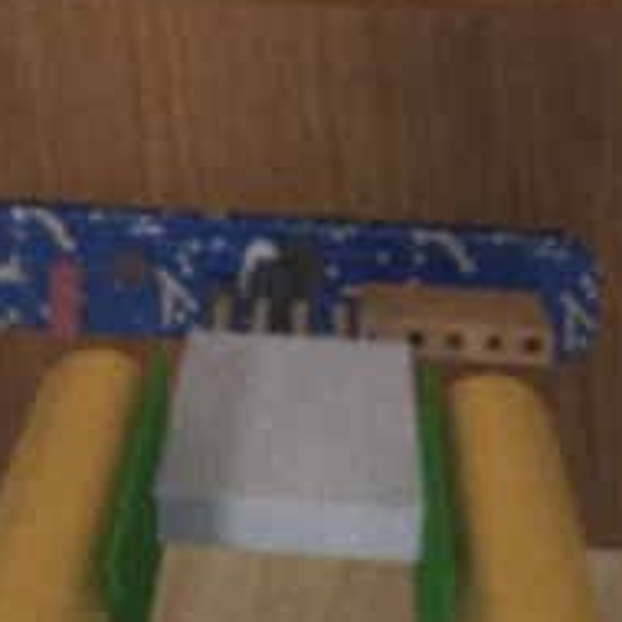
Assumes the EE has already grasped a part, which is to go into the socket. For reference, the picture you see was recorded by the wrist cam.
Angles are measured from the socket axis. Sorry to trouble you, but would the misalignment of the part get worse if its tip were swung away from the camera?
No
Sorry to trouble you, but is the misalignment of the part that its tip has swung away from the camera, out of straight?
No
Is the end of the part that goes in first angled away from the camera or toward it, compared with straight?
toward
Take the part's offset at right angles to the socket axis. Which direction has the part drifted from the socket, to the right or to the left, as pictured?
It has drifted to the left.
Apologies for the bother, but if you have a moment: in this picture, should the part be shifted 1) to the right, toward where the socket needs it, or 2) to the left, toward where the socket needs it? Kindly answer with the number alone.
1
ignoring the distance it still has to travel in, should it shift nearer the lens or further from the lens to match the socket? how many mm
further from the lens, 6.8 mm
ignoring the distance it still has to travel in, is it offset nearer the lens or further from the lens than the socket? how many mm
nearer the lens, 6.8 mm
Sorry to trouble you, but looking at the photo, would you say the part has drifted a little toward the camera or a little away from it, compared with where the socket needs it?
toward
